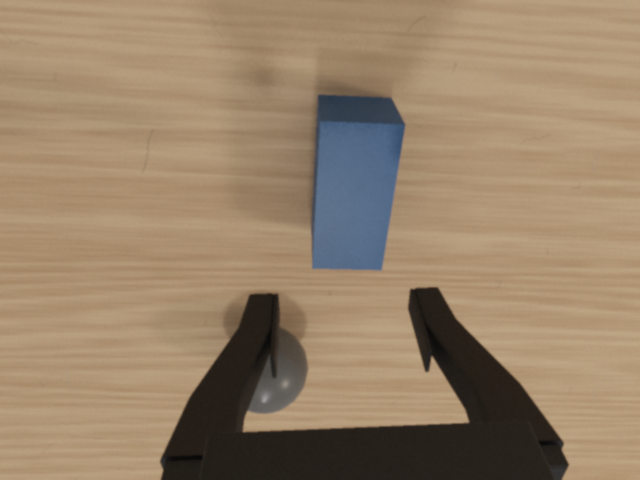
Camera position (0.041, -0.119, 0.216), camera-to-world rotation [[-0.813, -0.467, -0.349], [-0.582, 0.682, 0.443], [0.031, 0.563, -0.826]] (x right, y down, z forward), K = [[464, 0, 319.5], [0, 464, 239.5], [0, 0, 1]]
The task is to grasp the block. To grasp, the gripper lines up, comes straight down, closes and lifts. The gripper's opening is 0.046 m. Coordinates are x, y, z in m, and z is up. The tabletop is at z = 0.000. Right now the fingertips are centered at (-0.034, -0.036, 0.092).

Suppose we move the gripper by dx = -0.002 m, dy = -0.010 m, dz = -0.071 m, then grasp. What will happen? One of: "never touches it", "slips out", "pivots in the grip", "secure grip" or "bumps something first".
secure grip

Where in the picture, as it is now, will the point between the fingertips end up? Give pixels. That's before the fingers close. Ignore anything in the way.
(350, 188)

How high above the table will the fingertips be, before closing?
0.021 m
